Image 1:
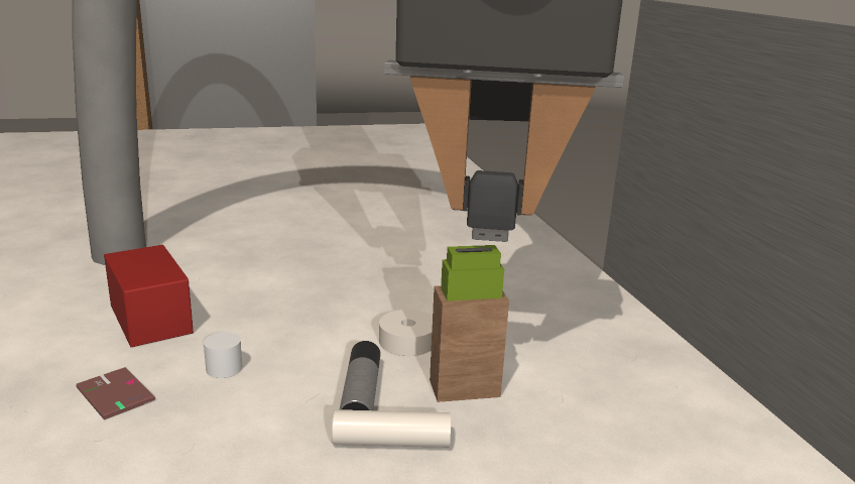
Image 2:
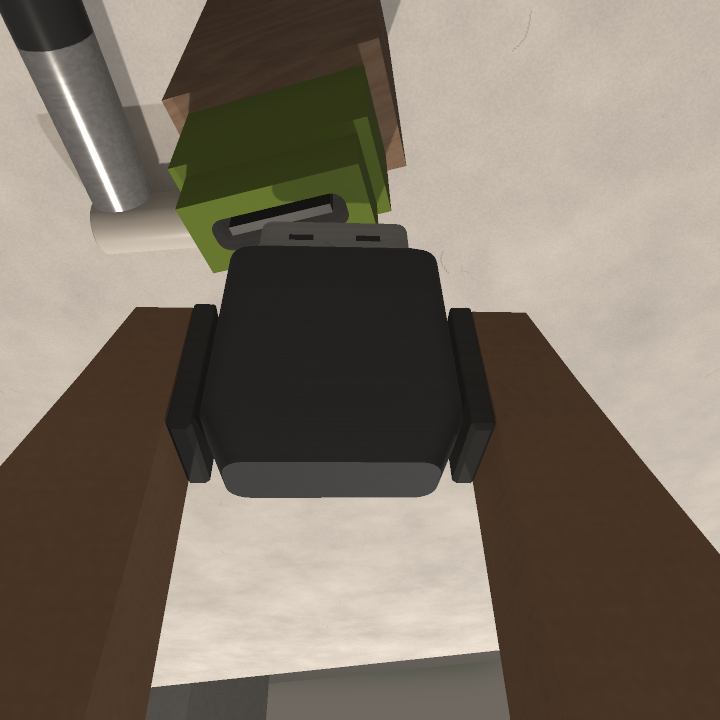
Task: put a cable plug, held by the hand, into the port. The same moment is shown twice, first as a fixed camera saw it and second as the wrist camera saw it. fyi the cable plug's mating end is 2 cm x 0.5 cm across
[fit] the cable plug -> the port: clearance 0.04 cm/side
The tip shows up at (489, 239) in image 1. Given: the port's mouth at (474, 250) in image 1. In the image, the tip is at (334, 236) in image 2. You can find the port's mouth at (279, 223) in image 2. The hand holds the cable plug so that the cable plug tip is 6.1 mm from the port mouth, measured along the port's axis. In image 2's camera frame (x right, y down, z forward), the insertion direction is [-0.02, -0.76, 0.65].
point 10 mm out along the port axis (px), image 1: (475, 233)
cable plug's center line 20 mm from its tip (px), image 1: (492, 204)
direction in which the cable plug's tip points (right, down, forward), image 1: [-0.04, 0.93, 0.37]
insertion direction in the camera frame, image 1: [-0.04, 0.93, 0.37]
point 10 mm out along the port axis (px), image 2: (274, 266)
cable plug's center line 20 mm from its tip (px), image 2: (333, 342)
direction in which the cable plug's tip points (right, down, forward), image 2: [-0.02, -0.76, 0.65]
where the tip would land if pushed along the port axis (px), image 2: (335, 210)
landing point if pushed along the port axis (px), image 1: (489, 249)
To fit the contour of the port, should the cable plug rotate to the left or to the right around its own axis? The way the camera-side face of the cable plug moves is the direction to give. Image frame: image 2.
left
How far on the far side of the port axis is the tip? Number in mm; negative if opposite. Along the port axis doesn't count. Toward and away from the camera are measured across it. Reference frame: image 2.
-3
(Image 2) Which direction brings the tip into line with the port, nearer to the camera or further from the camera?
further
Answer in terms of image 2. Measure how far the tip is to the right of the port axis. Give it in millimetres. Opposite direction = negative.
8
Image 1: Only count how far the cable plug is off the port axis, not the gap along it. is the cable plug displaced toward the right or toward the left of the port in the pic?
toward the right
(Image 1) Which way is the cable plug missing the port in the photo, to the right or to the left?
It's missing it to the right.
